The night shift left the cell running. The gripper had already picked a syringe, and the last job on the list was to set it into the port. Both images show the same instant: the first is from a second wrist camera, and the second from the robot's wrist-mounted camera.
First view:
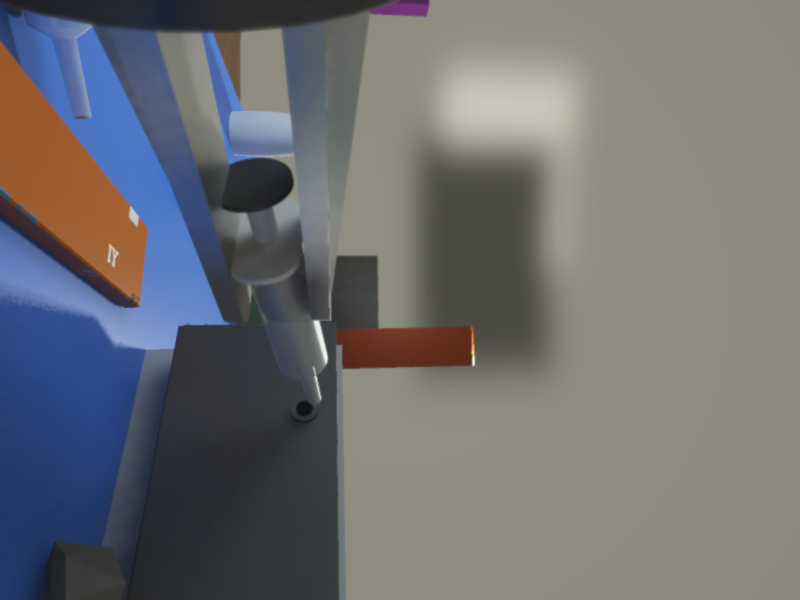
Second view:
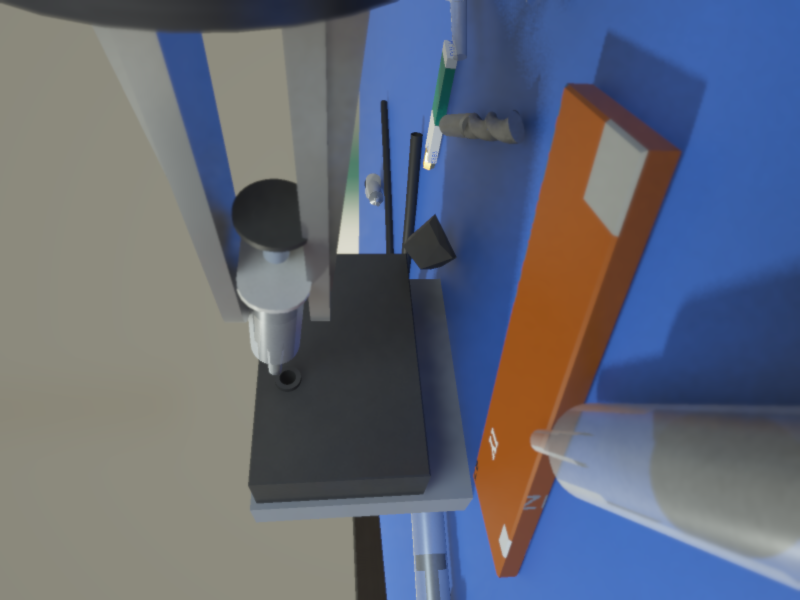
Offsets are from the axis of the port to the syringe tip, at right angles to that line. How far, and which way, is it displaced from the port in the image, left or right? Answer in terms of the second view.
3.6 mm left
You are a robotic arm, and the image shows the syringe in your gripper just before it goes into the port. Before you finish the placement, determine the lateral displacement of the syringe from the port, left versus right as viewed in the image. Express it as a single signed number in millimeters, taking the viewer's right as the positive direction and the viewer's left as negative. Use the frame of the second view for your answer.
-3.6 mm
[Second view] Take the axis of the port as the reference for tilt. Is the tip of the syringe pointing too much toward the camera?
No
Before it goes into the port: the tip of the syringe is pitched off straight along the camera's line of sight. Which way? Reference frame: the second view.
Away from the lens
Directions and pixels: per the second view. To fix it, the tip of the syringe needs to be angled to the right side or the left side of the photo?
It needs to be angled to the right side.
